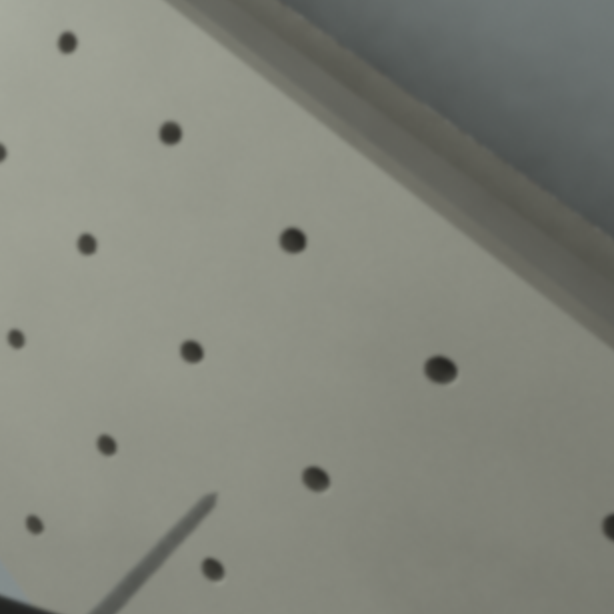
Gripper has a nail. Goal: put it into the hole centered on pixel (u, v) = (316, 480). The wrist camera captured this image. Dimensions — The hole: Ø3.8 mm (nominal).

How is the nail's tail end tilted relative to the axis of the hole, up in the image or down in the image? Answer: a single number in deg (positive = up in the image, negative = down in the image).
1
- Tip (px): (216, 493)
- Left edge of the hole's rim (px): (303, 476)
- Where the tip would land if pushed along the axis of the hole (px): (250, 457)
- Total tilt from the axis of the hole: 1°
